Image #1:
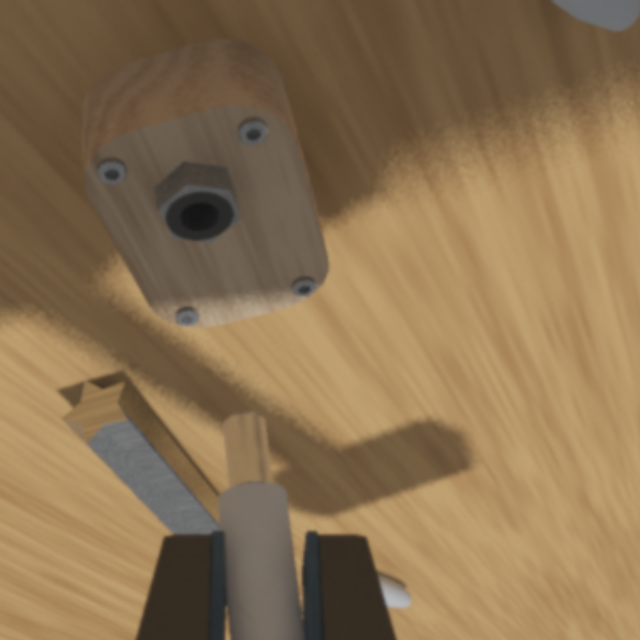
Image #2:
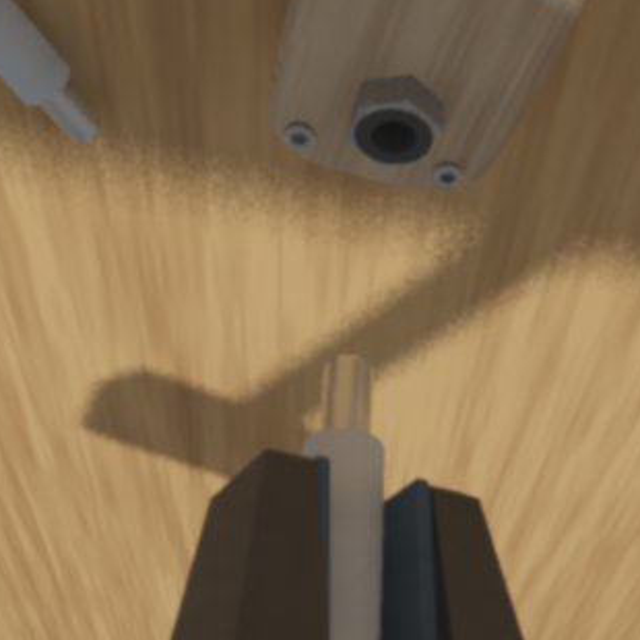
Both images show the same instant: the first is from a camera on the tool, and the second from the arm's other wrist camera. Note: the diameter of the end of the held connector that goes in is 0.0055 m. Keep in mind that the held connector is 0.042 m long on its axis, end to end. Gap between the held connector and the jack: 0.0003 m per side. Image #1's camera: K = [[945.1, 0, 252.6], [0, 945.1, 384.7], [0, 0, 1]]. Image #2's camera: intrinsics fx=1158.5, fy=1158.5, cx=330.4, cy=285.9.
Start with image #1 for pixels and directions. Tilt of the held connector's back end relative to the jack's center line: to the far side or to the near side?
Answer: far side
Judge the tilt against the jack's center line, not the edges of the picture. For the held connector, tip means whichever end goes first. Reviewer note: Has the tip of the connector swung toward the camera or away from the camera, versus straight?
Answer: The tip has swung 4° toward the camera.
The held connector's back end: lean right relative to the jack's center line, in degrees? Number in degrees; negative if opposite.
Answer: -2
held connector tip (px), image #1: (243, 418)
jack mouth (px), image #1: (199, 216)
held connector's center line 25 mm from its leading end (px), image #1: (264, 607)
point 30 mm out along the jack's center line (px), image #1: (220, 380)
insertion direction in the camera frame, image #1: [-0.13, -0.82, 0.55]
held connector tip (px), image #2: (349, 364)
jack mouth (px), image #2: (393, 137)
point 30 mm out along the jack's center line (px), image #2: (372, 325)
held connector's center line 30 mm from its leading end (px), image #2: (334, 621)
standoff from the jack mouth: 36.3 mm
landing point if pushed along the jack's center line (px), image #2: (378, 130)
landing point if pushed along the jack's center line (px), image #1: (214, 214)
